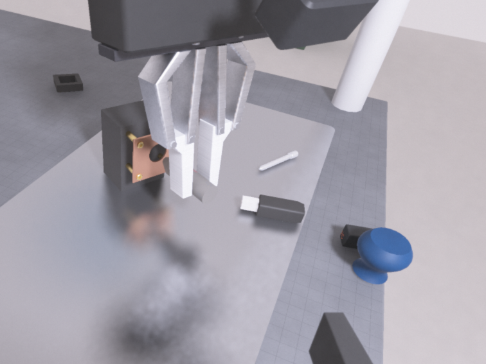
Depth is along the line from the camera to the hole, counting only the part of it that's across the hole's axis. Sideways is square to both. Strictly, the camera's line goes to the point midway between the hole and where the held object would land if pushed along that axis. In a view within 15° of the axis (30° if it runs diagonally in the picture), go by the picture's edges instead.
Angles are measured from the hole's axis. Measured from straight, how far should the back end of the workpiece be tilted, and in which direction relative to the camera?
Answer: 3°, toward the camera
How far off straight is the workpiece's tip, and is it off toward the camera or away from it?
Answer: 3°, toward the camera
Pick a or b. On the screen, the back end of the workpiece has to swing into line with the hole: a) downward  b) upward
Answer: a
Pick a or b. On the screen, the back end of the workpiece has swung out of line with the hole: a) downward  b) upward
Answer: b
